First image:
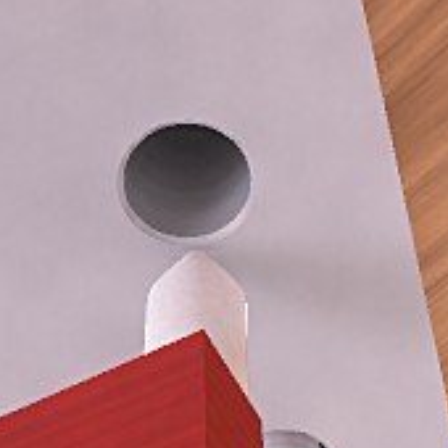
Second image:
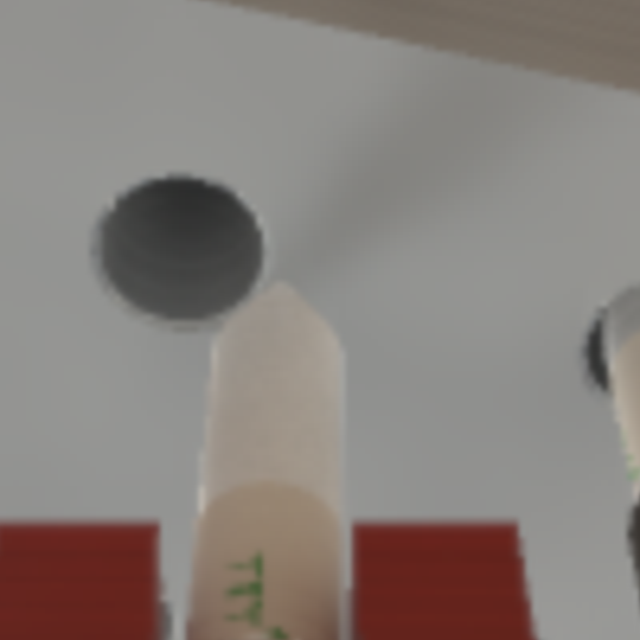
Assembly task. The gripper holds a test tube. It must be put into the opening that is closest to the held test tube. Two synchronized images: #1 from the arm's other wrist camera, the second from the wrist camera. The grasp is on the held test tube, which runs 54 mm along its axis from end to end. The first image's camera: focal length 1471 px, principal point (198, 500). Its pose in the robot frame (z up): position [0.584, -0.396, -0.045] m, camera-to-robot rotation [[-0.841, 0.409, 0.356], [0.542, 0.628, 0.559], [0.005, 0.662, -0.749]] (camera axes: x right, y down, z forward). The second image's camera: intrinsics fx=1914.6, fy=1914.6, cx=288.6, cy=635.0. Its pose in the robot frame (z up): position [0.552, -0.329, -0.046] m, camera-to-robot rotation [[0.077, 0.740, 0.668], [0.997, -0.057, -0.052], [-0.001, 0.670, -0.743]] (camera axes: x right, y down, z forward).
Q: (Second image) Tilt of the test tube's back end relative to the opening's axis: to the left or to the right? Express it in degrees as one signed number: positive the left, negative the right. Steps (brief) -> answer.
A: Leading end at (279, 295)
30 mm back along its center line: (266, 577)
If it were straight, that would be at (277, 577)
The difference has a component of 10.8 px to the left
At about 17.46 px/mm, that's 10.8 / 17.46 = 0.6 mm
Its back end leans asin(0.6 / 30) = 1° that way, so its leading end points to the right
Final answer: +1
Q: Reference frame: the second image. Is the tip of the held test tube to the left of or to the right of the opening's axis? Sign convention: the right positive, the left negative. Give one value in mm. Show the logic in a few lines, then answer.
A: Leading end at (279, 295), opening at (181, 255)
Gap along the axis ≈ 0.8 mm
Pushed straight in, it lands at (279, 289)
Its miss has a component of 99.5 px to the right
Scale that way ≈ 14.56 px/mm
Offset = 99.5 / 14.56 = 6.8 mm
Final answer: +6.8
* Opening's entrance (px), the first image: (187, 185)
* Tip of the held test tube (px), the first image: (196, 260)
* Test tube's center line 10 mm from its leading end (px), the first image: (196, 321)
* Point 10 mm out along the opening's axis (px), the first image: (187, 245)
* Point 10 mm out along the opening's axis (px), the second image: (175, 336)
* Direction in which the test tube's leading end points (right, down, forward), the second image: [0.02, -0.67, 0.74]
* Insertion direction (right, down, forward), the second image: [0.00, -0.67, 0.74]
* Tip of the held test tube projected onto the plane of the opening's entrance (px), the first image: (196, 255)
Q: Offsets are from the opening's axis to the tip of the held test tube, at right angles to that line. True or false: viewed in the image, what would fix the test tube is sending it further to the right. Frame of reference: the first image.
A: False
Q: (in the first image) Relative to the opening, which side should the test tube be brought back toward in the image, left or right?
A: Left
